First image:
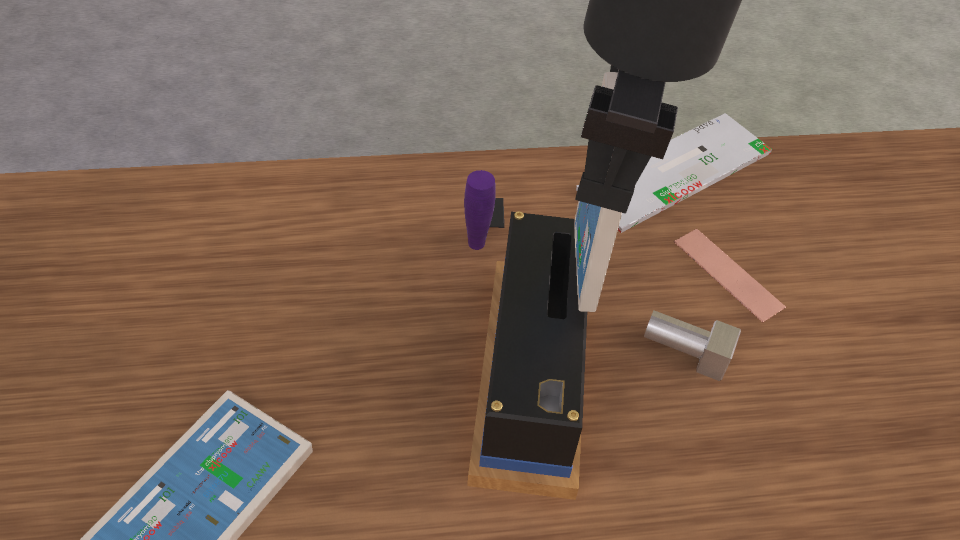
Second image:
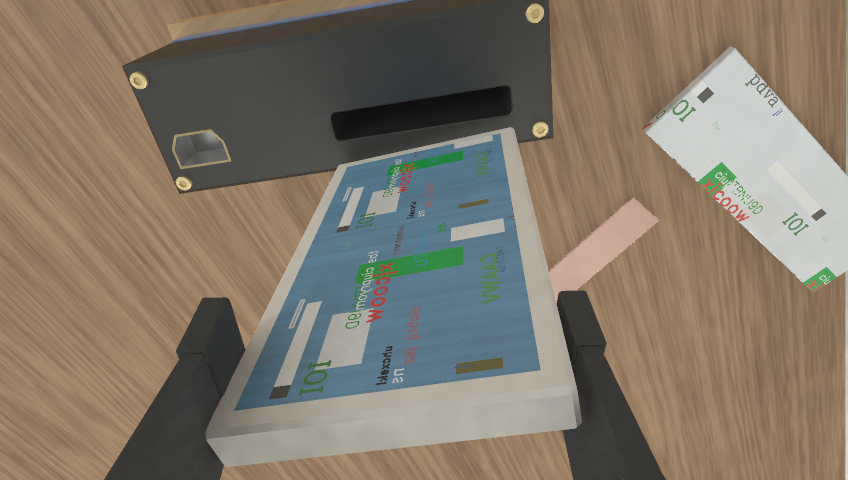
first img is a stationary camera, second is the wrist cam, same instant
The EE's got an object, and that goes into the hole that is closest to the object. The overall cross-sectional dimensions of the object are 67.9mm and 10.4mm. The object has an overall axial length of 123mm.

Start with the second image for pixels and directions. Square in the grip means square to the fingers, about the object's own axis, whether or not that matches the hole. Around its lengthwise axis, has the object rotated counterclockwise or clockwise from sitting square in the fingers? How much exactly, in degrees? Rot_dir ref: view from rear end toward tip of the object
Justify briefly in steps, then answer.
Across its tip, its midline runs from [343, 176] to [513, 139]
Square in the fingers, that would run from [339, 157] to [514, 159]
So it's rolled about 13° counterclockwise
So: Counterclockwise, 13 degrees
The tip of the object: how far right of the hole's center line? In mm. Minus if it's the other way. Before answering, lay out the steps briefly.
Tip at [425, 158], hole at [420, 114]
Gap along the axis ≈ 10.1 mm
Pushed straight in, it lands at [425, 148]
Its miss has a component of 5.6 px right
Scale that way ≈ 2.59 px/mm
Offset = 5.6 / 2.59 = 2.2 mm
So: 2.2
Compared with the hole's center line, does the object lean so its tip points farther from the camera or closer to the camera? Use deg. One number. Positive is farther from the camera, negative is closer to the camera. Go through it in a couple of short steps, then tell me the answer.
If it were straight, the object would be seen about 22° from end-on
It's seen about 23° from end-on
Its rear end leans 23 - 22 = 1° farther from the camera, so its tip points closer to the camera
So: -1
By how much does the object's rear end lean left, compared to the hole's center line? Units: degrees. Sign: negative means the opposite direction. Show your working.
Tip at [425, 158]
50 mm back along its center line: [415, 224]
If it were straight, that would be at [425, 223]
The difference has a component of 10.2 px left
At about 3.39 px/mm, that's 10.2 / 3.39 = 3.0 mm
Its rear end leans asin(3.0 / 50) = 3° that way, so its tip points right
So: 3
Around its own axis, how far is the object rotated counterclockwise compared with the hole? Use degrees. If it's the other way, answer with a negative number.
5
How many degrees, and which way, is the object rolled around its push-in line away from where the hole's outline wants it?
5° counterclockwise.
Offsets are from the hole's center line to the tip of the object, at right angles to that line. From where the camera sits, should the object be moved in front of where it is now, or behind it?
in front
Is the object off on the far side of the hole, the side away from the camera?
Yes
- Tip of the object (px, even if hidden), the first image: [584, 266]
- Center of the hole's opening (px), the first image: [559, 273]
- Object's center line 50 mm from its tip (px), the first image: [596, 212]
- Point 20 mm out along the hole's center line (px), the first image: [563, 252]
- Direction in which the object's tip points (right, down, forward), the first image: [-0.04, 0.60, 0.80]
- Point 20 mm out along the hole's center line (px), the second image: [420, 132]
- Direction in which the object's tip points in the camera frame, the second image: [0.06, -0.53, 0.85]
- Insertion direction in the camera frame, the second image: [0.00, -0.52, 0.85]
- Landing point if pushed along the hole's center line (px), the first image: [582, 276]
